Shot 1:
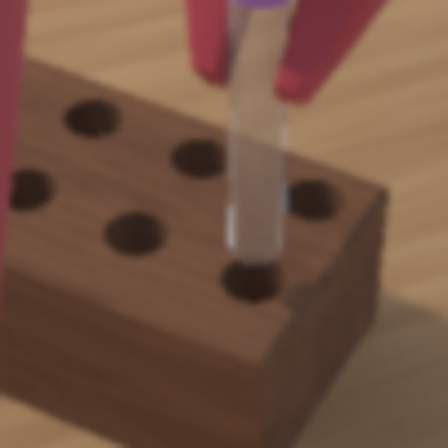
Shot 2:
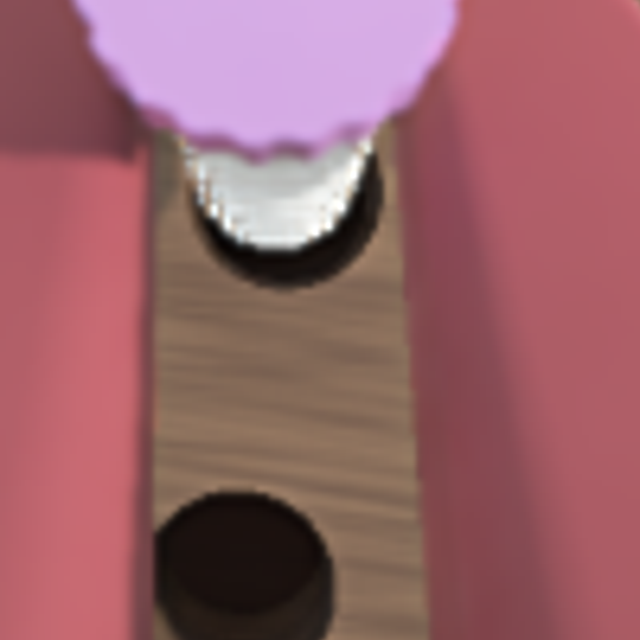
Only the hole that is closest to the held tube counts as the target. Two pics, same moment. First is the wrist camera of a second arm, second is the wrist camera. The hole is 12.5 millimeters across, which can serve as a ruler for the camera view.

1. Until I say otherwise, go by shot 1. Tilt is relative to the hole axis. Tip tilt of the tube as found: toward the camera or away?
As found, the tip is tilted 4° away from the camera.
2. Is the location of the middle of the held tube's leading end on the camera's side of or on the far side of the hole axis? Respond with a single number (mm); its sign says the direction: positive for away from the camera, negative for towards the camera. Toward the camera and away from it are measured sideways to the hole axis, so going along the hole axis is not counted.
-1
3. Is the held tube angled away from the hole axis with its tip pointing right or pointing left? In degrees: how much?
right, 1°
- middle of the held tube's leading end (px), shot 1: [255, 246]
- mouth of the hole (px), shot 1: [253, 279]
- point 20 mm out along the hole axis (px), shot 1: [257, 198]
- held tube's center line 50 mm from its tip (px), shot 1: [260, 36]
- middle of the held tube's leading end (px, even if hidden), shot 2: [275, 167]
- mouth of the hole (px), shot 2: [284, 191]
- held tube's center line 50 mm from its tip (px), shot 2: [271, 35]
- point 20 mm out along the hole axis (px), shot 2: [285, 184]
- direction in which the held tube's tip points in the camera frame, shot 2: [-0.02, 0.14, 0.99]
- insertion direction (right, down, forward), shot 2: [-0.02, 0.07, 1.00]
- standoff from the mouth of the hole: 10 mm
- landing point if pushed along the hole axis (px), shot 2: [276, 171]
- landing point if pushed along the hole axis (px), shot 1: [253, 284]
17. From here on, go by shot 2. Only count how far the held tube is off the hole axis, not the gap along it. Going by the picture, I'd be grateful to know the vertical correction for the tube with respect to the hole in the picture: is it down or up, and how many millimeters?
Down, 1 mm
